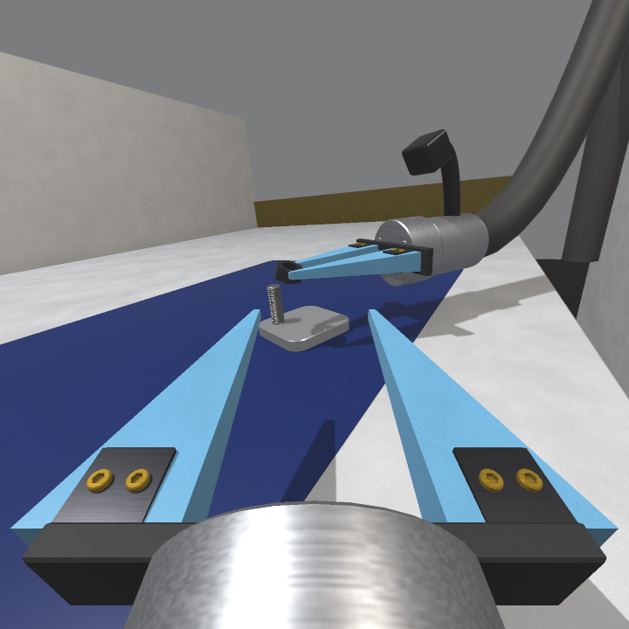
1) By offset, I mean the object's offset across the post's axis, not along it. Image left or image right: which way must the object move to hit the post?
Image left
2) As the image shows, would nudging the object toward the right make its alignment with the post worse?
Yes
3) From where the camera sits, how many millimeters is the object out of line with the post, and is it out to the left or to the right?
12.1 mm, to the right
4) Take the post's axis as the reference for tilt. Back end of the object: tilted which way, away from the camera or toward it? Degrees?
Toward the camera, 14°
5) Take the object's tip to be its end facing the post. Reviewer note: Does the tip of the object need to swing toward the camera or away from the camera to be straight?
The tip needs to swing 14° toward the camera.
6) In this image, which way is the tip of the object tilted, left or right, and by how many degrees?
Left, 17 degrees
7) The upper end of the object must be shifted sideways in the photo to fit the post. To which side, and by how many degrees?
Left, 17°
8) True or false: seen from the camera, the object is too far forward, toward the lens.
True
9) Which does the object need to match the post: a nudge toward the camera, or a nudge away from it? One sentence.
It needs a nudge away from the camera.
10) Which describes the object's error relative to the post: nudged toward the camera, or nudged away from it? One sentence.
It's nudged toward the camera.
